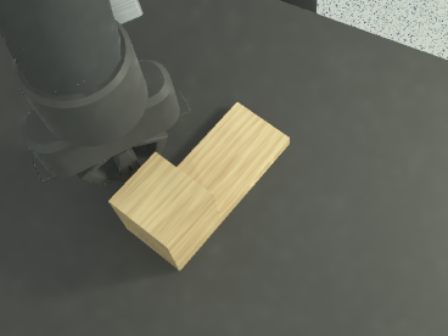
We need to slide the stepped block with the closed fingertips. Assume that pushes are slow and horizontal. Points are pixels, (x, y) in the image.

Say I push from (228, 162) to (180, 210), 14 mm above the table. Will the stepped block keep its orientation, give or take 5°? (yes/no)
yes
